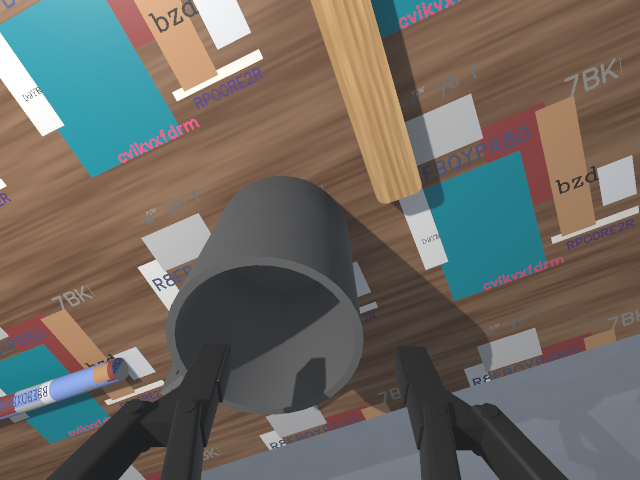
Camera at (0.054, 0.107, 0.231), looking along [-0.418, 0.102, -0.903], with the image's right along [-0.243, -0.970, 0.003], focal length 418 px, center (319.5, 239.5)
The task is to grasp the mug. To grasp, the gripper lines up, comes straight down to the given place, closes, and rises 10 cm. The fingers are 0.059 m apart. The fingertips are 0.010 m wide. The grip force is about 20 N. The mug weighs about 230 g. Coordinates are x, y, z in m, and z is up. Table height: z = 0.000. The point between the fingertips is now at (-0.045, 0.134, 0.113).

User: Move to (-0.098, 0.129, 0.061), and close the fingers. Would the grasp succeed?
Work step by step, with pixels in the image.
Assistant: Open fingertips: (292, 362) and (405, 364)
Their height above the table: 0.061 m
Way in: a finger hits the mug at (265, 413).
Answer: No.

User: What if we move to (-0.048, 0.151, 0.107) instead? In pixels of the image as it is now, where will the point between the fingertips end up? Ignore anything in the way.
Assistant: (274, 359)
